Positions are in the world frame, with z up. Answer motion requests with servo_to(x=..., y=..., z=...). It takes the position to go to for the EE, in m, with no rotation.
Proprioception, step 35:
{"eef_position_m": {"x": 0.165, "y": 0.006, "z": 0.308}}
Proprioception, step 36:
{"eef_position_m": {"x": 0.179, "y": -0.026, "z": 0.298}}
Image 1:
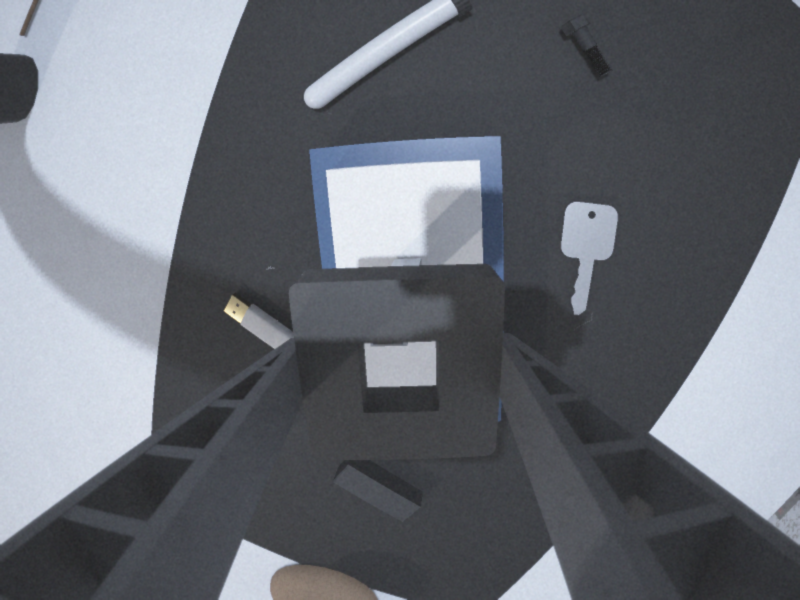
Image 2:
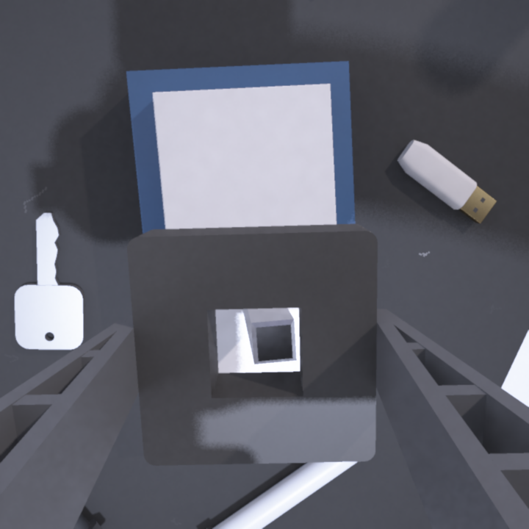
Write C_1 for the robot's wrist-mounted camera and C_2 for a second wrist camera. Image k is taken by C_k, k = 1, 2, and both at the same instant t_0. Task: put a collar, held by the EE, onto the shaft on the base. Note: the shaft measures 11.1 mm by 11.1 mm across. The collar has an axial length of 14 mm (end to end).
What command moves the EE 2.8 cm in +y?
servo_to(x=0.179, y=0.002, z=0.298)
